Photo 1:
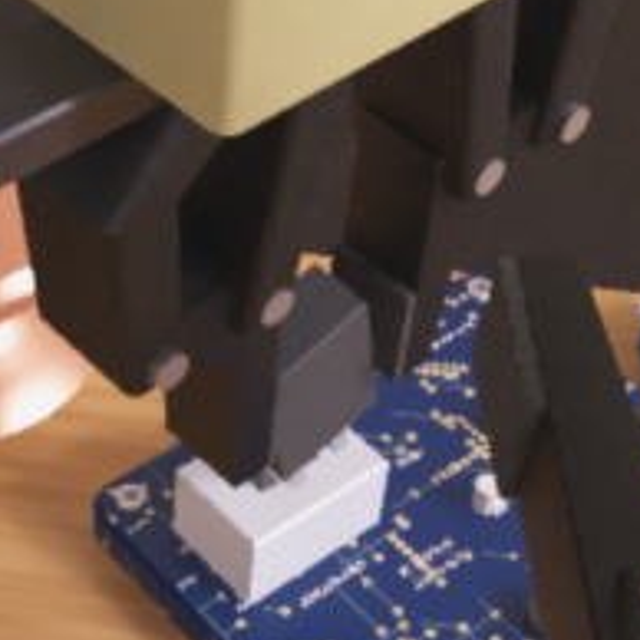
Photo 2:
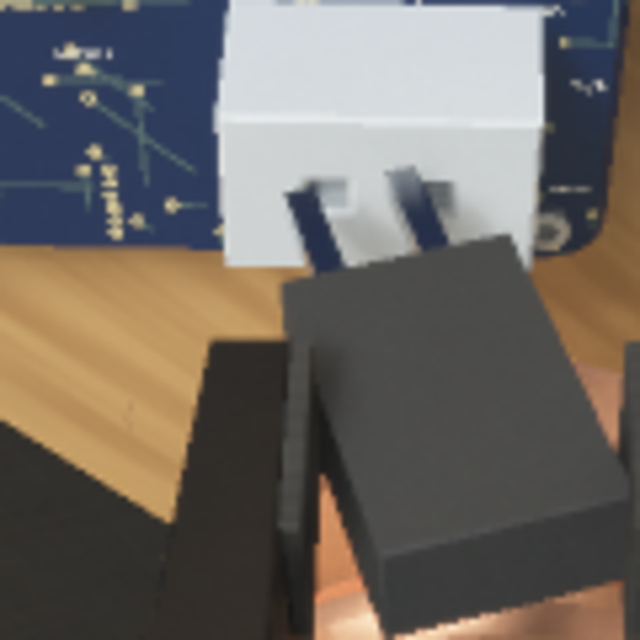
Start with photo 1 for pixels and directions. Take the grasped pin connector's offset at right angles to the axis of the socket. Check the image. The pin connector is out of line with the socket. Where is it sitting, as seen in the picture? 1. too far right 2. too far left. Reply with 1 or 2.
1
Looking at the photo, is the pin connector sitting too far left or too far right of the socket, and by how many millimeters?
Too far right, 4.5 mm
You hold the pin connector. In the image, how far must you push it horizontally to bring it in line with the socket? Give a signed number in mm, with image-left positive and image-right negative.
+4.5 mm
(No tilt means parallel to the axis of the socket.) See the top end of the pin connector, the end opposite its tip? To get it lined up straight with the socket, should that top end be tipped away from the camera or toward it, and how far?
Away from the camera, 16 degrees.
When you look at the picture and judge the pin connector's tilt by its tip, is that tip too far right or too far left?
The tip is too far right.
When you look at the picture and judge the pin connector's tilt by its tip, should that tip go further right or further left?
The tip should go further left.
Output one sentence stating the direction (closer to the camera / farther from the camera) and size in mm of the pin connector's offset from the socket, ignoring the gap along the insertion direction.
The pin connector is 1.2 mm closer to the camera.
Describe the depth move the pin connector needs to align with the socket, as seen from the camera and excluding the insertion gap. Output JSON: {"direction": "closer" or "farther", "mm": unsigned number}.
{"direction": "farther", "mm": 1.2}
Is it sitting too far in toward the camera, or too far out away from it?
Too far in toward the camera
